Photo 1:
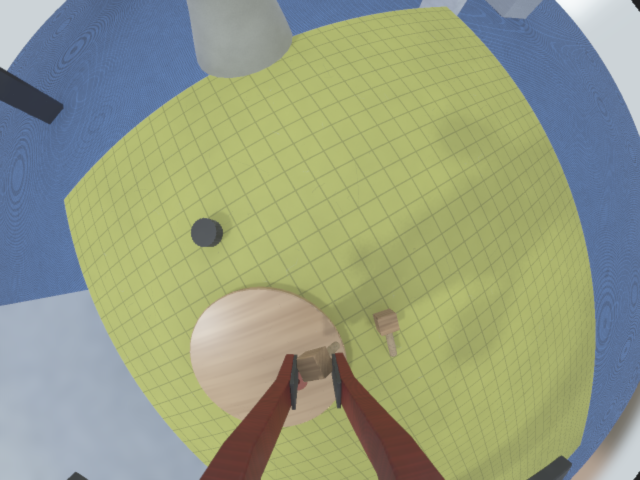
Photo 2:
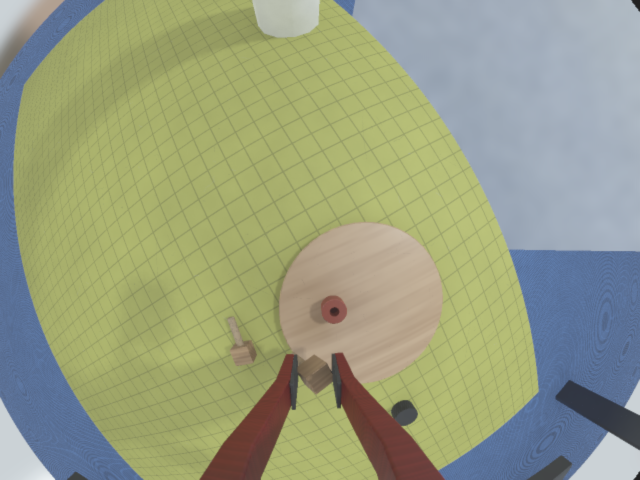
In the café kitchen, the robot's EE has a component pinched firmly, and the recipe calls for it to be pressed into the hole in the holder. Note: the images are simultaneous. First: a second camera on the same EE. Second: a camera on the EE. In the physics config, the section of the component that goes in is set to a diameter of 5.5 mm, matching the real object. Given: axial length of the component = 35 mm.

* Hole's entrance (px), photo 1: [295, 381]
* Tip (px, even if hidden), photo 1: [336, 345]
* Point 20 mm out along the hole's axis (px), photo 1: [293, 397]
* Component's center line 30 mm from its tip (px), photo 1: [313, 365]
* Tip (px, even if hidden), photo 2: [292, 356]
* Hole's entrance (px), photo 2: [334, 311]
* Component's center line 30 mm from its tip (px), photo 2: [316, 375]
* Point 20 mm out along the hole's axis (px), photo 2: [337, 321]
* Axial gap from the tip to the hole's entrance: 3.2 mm
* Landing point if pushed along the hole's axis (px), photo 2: [292, 354]
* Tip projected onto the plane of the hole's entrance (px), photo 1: [335, 343]
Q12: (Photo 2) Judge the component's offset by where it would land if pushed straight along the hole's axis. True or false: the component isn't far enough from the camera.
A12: False
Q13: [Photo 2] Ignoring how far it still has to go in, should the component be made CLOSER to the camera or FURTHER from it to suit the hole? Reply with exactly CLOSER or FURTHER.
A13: CLOSER
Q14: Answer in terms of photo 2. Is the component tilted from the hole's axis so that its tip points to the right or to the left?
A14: Left
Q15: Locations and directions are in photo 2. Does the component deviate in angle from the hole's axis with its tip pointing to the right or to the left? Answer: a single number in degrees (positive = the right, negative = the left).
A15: -29
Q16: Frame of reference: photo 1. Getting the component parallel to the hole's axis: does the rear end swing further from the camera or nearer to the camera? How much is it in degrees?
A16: Nearer, 1°
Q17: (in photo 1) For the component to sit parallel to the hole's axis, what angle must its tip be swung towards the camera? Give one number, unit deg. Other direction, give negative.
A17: -1
